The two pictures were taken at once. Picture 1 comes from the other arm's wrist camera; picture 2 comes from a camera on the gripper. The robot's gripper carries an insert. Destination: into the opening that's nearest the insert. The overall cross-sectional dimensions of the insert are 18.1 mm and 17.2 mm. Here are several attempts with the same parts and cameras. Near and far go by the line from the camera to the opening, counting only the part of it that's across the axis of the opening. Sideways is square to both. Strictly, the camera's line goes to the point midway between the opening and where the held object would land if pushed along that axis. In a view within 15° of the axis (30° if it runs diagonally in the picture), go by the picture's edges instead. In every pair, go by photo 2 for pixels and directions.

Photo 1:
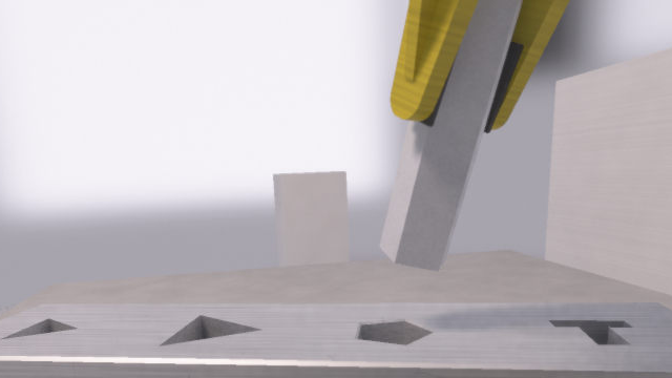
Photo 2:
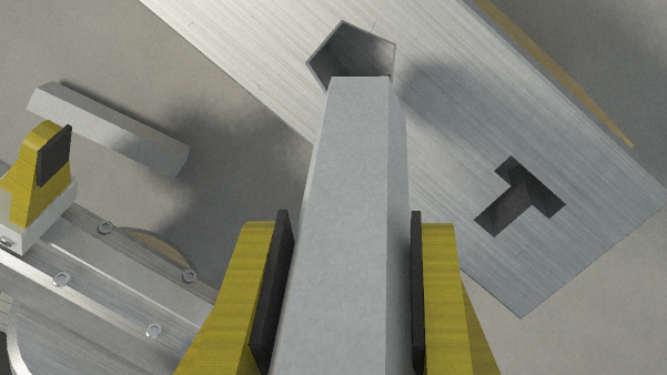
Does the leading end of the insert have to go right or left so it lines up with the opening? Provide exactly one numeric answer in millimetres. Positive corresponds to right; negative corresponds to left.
-5.7

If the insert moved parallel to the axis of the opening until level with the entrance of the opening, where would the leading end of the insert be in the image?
(373, 82)

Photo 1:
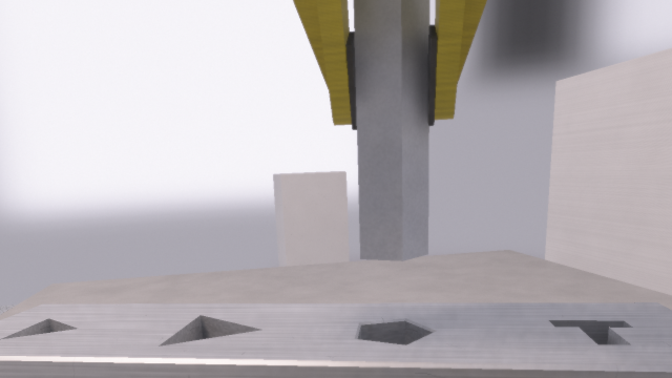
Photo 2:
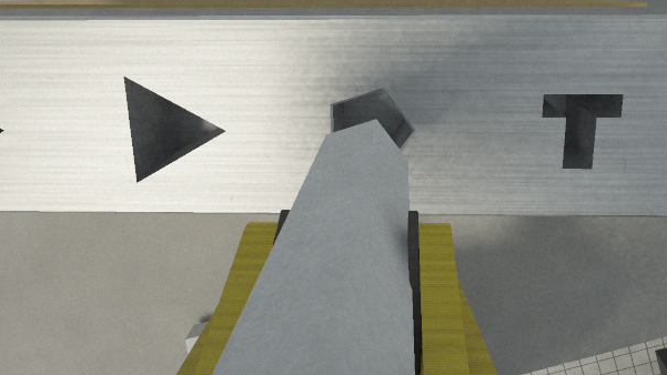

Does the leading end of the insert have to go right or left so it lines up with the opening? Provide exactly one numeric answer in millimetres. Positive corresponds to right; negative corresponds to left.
0.0

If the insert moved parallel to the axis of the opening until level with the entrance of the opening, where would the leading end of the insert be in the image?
(369, 131)
